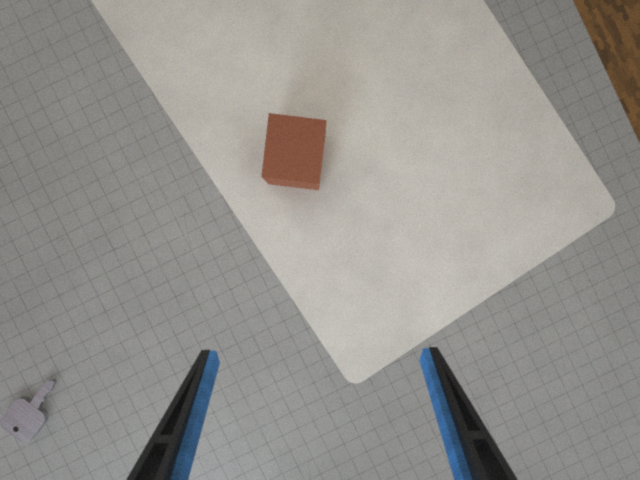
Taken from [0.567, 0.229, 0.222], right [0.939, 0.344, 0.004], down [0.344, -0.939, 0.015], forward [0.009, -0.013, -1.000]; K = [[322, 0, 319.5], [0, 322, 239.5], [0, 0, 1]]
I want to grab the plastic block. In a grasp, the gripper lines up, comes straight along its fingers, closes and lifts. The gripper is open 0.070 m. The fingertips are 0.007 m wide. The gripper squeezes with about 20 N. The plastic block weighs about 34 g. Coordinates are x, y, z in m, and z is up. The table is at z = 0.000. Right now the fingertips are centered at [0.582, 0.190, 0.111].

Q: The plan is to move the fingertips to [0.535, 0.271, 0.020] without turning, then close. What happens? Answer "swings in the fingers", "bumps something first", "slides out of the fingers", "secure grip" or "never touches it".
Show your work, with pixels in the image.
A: Open fingertips: [238, 154] and [350, 153]
Their height above the table: 0.020 m
Way in: clear.
The fingers overlap it by 0.012 m from their tips.
Width at the pads: 0.036 m
Once gripped, the pads press on it about 5° from head-on.
Weight: about 34 g
Center of mass: [295, 154]
The pads can hold that.
Answer: secure grip

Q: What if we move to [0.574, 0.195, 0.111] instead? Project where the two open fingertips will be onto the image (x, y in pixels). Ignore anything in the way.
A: [202, 335] and [405, 333]

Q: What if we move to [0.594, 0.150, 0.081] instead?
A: [234, 424] and [392, 422]

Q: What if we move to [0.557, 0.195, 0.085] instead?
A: [188, 301] and [352, 300]

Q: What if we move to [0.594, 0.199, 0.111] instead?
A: [259, 344] and [461, 342]
